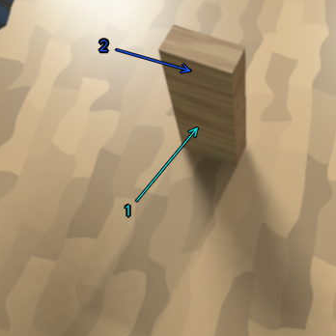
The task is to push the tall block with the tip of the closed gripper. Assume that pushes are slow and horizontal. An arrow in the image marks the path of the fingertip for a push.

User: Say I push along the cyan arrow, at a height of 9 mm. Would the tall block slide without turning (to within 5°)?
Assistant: No.
